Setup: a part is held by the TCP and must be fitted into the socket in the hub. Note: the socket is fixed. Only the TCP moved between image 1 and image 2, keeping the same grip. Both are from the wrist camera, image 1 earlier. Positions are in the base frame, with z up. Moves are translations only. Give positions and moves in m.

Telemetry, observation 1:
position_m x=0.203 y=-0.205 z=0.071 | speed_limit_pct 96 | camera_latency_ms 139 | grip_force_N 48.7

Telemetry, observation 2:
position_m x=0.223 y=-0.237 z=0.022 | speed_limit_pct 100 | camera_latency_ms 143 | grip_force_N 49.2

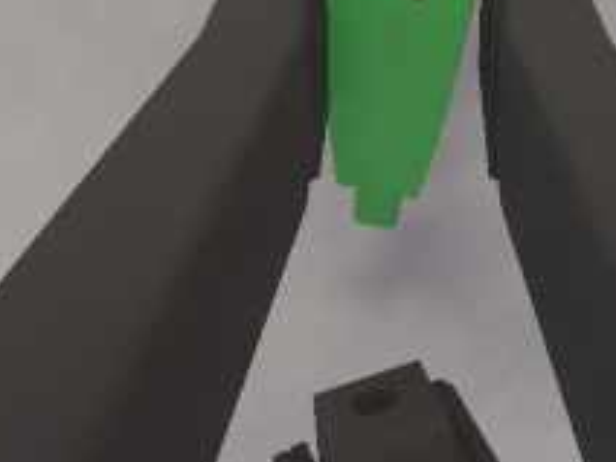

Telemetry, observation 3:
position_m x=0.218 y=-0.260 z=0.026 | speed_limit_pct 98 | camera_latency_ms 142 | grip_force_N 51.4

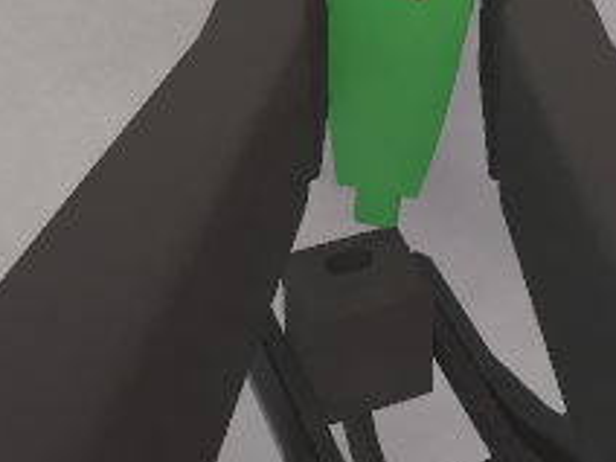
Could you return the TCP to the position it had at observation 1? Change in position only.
x=-0.015 y=0.055 z=0.045
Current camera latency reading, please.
142 ms
